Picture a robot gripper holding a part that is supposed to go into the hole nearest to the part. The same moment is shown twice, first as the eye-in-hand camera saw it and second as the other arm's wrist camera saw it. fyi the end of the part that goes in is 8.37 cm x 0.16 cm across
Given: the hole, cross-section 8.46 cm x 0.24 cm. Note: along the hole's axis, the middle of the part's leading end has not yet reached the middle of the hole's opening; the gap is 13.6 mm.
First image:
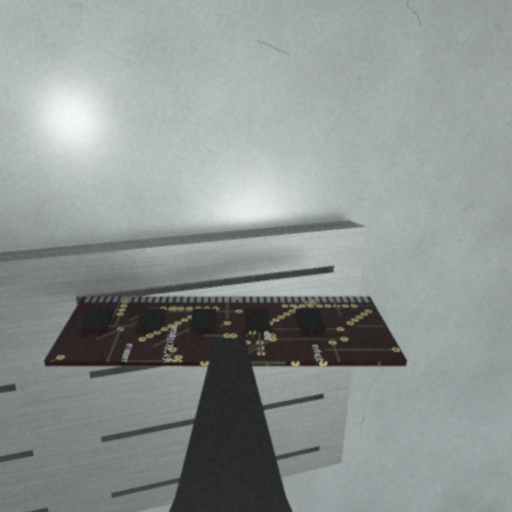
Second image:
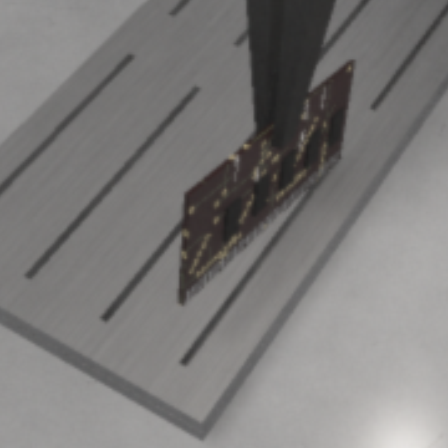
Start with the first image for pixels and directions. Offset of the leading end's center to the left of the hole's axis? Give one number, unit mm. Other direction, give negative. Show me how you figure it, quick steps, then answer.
Leading end at (226, 298), hole at (214, 283)
Gap along the axis ≈ 13.6 mm
Pushed straight in, it lands at (214, 283)
Its miss has a component of 0.4 px to the left
Scale that way ≈ 3.05 px/mm
Offset = 0.4 / 3.05 = 0.1 mm
Answer: 0.1
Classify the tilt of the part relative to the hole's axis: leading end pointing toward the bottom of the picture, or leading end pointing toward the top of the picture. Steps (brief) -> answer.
Leading end at (226, 298)
20 mm back along its center line: (225, 333)
If it were straight, that would be at (248, 324)
The difference has a component of 7.7 px toward the bottom of the picture
At about 3.57 px/mm, that's 7.7 / 3.57 = 2.2 mm
Its tail end leans asin(2.2 / 20) = 6° that way, so its leading end points toward the top of the picture
Answer: up
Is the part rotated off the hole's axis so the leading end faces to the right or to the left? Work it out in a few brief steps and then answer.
Leading end at (226, 298)
20 mm back along its center line: (225, 333)
If it were straight, that would be at (248, 324)
The difference has a component of 21.8 px to the left
At about 3.75 px/mm, that's 21.8 / 3.75 = 5.8 mm
Its tail end leans asin(5.8 / 20) = 17° that way, so its leading end points to the right
Answer: right
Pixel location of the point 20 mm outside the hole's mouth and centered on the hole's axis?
(233, 305)
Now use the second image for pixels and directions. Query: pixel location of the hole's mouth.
(266, 252)
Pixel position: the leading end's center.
(267, 224)
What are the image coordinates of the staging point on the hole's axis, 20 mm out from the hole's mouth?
(268, 211)
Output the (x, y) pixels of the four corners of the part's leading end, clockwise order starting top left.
(182, 300), (332, 159), (337, 161), (187, 302)
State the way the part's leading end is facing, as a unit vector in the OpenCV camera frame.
[-0.12, 0.81, 0.58]
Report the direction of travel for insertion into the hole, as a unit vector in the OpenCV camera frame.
[-0.07, 0.60, 0.80]
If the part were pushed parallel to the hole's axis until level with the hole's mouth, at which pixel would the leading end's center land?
(266, 251)
